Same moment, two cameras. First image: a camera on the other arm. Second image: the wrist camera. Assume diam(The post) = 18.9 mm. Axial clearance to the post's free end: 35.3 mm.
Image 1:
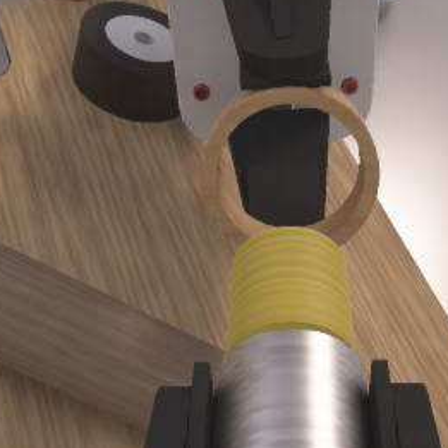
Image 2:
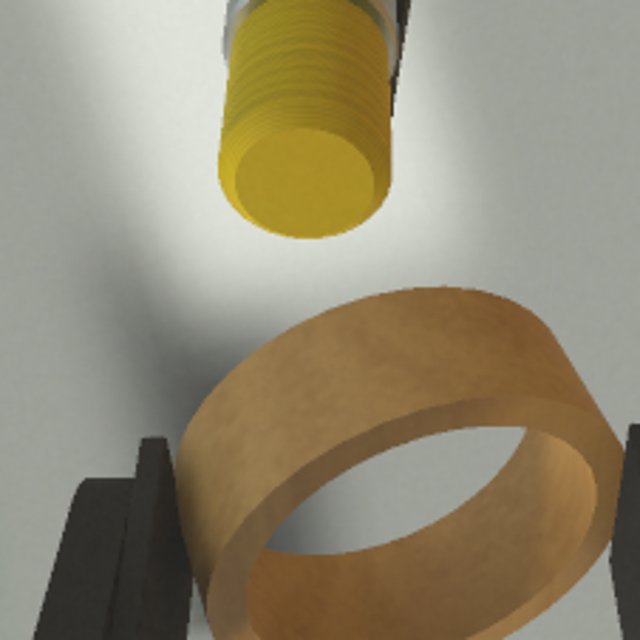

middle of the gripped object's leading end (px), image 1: (290, 178)
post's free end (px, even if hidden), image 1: (289, 264)
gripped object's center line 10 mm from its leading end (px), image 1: (289, 165)
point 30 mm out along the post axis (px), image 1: (287, 163)
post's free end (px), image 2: (304, 185)
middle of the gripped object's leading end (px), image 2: (376, 443)
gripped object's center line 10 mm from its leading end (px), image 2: (414, 531)
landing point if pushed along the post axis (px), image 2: (372, 186)
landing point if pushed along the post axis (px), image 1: (292, 296)
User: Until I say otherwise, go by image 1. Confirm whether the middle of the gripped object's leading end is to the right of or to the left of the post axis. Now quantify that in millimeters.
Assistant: 0.5 mm right
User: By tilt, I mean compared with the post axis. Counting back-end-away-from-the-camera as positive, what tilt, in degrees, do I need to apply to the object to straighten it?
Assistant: -18.2 degrees
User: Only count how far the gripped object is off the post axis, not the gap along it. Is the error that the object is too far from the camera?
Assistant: Yes
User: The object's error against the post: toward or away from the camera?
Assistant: Away
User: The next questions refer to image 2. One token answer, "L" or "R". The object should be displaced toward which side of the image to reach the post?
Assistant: L
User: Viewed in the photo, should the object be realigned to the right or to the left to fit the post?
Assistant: Left
